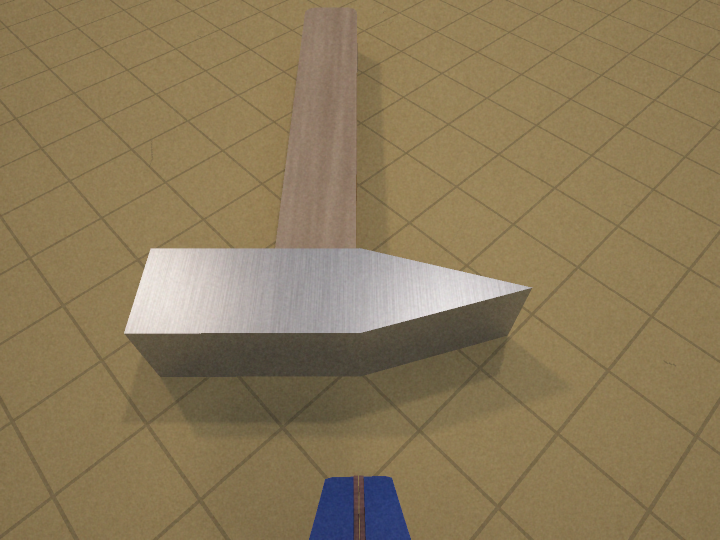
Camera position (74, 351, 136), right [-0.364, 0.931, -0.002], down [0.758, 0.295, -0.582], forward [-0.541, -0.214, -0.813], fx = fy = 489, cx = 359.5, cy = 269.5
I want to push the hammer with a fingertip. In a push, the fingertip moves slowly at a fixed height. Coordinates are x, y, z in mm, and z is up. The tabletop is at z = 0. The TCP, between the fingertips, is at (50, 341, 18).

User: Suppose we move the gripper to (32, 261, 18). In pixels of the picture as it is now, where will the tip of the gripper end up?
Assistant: (116, 308)

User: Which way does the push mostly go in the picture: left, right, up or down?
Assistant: left

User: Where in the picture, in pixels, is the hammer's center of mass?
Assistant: (304, 292)

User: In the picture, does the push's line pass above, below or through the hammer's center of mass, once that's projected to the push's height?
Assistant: Below it

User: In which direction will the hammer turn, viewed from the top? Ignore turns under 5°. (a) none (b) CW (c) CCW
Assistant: b

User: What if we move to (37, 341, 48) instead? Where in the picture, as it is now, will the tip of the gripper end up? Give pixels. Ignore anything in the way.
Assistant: (383, 377)

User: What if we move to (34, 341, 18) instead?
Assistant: (383, 416)
